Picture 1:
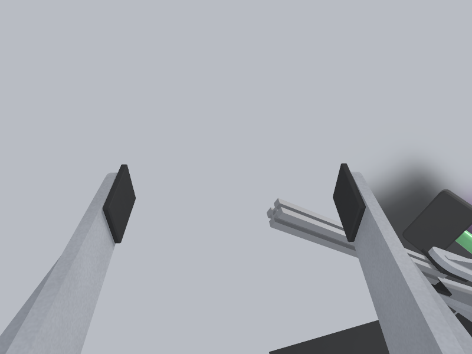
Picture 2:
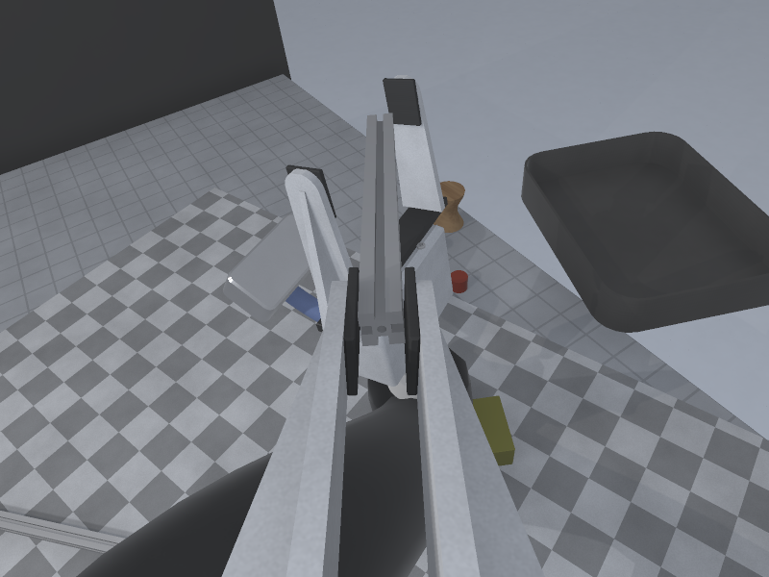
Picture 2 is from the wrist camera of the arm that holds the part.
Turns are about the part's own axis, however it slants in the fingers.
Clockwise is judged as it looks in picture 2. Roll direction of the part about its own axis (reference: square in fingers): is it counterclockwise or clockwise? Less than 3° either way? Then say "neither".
Counterclockwise
